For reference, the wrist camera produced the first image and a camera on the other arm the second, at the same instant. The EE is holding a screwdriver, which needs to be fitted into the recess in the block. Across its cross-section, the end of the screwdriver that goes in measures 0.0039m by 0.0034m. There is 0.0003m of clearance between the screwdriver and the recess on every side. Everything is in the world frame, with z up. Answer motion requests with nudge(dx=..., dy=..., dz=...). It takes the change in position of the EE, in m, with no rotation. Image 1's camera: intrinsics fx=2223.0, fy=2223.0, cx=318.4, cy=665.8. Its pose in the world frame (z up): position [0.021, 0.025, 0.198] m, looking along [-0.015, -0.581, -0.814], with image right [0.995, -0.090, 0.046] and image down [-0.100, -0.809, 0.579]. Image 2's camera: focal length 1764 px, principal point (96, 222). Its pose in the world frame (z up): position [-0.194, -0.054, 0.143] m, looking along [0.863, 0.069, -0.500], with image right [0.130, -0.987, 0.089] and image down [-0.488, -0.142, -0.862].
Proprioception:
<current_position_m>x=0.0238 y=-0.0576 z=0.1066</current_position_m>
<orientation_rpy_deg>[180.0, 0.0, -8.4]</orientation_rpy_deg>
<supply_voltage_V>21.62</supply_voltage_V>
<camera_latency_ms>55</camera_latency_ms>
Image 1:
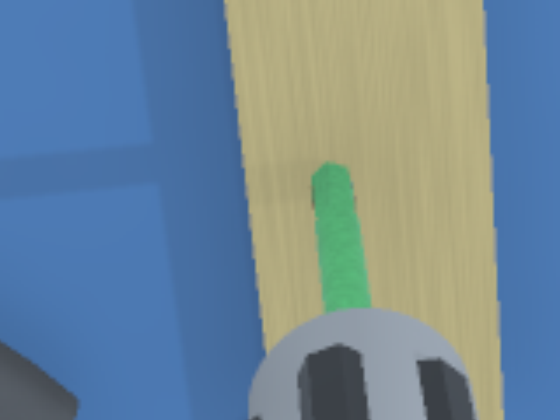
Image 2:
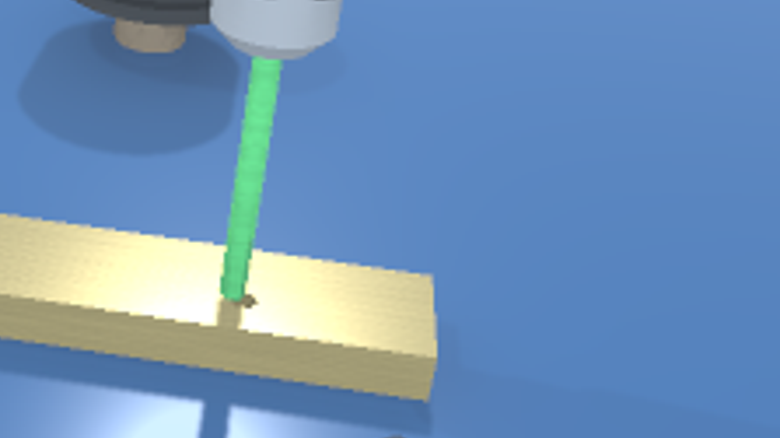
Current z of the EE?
0.1066
